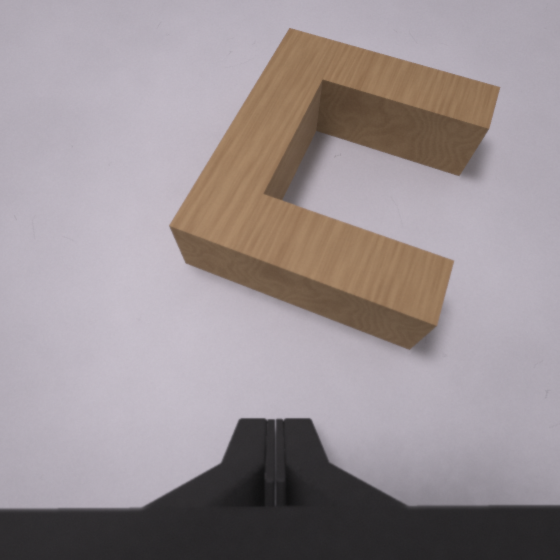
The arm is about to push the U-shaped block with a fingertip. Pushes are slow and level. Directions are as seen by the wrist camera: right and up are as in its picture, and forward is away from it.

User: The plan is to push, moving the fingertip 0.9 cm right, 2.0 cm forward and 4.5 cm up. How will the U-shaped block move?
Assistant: It slides along with almost no turn.

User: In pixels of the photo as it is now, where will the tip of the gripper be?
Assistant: [308, 260]

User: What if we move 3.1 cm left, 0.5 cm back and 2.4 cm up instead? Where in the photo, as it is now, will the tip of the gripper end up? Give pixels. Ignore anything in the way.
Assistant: [139, 344]

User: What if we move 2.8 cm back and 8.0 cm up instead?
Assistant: [273, 48]
